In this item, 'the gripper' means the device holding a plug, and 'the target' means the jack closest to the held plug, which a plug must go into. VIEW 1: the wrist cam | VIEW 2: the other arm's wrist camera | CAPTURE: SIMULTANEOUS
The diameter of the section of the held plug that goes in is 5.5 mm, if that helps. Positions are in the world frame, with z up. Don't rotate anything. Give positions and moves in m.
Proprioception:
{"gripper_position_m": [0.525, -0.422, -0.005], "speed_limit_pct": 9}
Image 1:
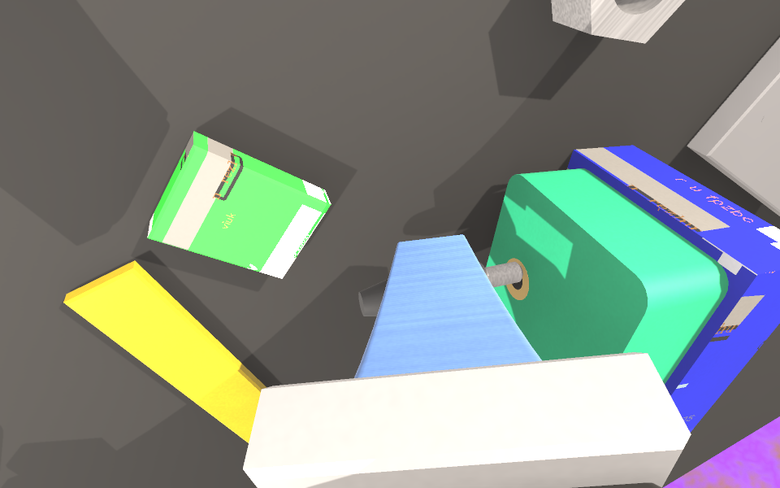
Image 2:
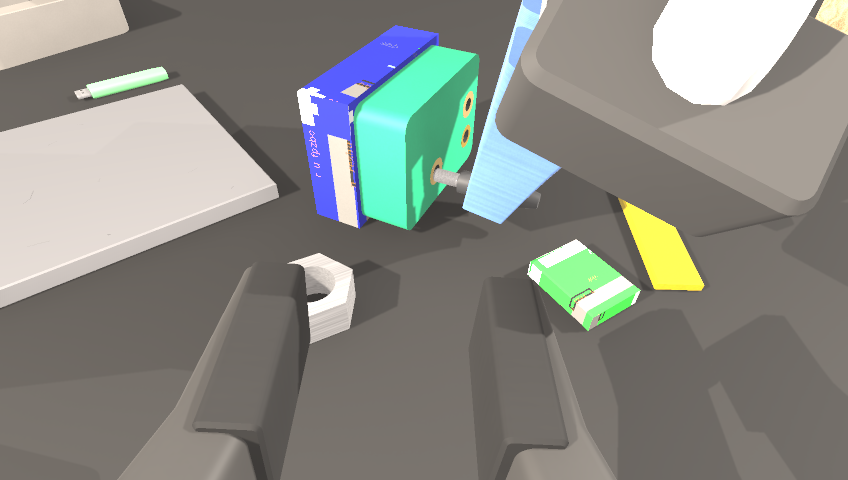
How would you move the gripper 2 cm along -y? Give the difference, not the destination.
[0.000, -0.020, 0.000]
